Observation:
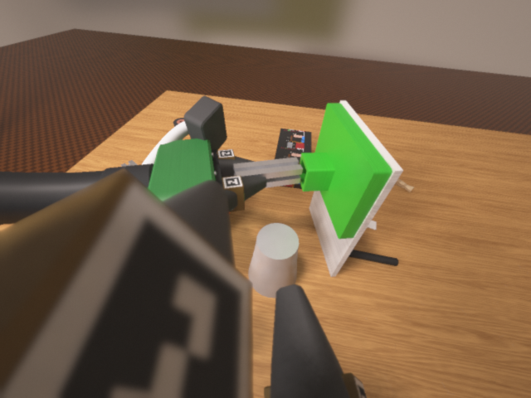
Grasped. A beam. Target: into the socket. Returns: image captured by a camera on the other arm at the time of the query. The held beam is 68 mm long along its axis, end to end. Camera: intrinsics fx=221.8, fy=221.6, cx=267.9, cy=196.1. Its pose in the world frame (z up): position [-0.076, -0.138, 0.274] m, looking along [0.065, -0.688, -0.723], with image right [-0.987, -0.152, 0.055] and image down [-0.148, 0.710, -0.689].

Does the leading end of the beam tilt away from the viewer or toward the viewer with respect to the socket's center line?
away
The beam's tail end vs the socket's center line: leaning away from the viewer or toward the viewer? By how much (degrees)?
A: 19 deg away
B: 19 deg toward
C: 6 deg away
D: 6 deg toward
D
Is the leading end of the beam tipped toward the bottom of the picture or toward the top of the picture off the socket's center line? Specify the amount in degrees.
5 deg up
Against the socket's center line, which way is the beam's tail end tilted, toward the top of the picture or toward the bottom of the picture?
down
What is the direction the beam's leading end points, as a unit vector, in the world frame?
[-0.92, -0.39, -0.01]
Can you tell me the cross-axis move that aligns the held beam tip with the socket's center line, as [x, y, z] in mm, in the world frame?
[-0.1, 0.3, -3.1]
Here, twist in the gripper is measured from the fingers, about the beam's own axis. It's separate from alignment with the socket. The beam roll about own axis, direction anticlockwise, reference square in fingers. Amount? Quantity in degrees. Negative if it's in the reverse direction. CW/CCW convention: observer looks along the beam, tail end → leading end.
-7
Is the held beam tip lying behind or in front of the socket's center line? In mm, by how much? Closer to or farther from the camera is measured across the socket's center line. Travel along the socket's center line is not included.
Hard to tell from this view: somewhere between 9.0 mm in front and 7.0 mm behind. A closer look or another angle would help.
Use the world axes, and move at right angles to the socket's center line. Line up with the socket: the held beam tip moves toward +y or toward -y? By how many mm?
0.3 mm +y
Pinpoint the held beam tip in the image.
x=298, y=170
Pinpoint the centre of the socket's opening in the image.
x=302, y=172
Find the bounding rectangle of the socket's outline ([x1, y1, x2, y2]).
[299, 159, 306, 185]
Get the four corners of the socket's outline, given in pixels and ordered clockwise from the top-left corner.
x=301, y=159, x=306, y=171, x=302, y=185, x=299, y=173
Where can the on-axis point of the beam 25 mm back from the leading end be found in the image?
x=275, y=172
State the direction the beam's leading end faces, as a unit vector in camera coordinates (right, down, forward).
[0.97, -0.14, 0.21]
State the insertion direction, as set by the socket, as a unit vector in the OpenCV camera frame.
[0.99, -0.05, 0.12]
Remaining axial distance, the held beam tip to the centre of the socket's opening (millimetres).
5.4 mm
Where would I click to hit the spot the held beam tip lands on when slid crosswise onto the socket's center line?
x=297, y=172
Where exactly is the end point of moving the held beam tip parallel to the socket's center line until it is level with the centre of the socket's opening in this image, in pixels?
x=302, y=170
